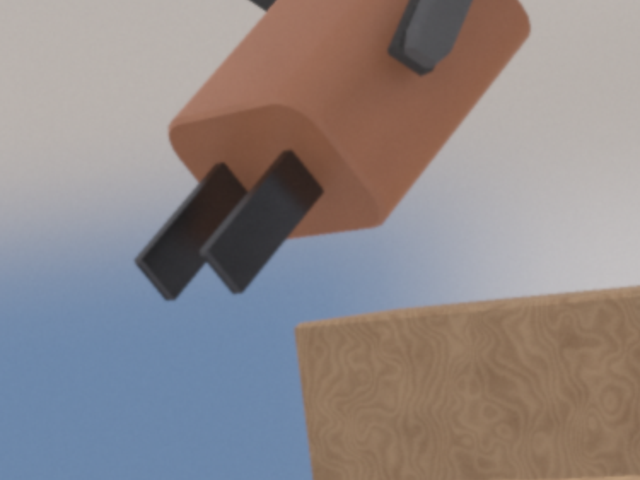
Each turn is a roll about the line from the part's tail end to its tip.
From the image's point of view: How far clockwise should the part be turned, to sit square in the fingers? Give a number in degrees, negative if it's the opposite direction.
-10
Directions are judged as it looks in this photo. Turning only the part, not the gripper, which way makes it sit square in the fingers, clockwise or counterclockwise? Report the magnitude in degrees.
counterclockwise, 10°
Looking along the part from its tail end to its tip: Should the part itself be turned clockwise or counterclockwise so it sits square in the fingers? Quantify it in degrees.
clockwise, 10°
